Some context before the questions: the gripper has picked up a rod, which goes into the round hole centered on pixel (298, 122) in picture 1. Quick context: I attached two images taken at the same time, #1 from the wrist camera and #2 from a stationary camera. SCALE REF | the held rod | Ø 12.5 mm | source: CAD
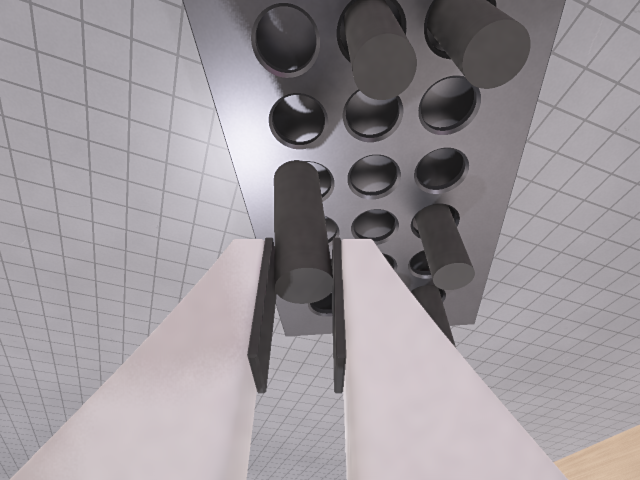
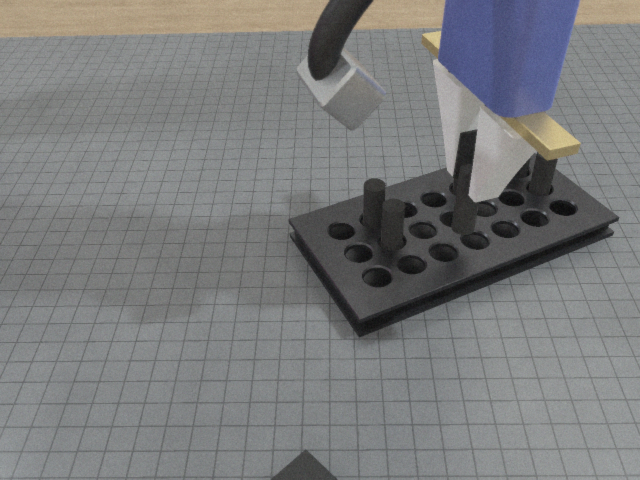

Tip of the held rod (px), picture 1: [296, 179]
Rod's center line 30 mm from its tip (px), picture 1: [302, 261]
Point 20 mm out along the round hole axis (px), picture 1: [295, 159]
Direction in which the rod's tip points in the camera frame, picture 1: [-0.09, -0.72, 0.68]
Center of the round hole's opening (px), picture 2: [443, 251]
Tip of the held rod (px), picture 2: [462, 228]
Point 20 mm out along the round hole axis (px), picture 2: [447, 224]
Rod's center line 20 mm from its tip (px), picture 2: [467, 197]
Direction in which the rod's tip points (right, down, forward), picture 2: [0.00, 0.81, 0.59]
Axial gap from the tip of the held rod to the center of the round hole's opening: 14.2 mm
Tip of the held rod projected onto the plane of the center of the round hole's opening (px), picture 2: [459, 247]
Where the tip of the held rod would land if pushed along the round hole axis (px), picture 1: [298, 152]

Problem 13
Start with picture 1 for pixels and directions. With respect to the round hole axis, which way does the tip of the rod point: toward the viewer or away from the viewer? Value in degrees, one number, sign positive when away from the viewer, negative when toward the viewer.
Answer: -3

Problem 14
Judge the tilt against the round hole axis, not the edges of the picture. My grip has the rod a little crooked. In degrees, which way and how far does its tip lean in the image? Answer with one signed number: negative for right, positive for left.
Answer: 5°

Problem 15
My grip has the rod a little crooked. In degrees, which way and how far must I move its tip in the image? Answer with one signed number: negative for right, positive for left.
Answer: -5°

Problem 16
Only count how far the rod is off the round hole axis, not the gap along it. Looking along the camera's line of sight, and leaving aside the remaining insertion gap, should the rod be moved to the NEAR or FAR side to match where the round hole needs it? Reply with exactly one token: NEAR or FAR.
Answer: NEAR

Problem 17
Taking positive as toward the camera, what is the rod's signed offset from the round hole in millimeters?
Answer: -9.7 mm
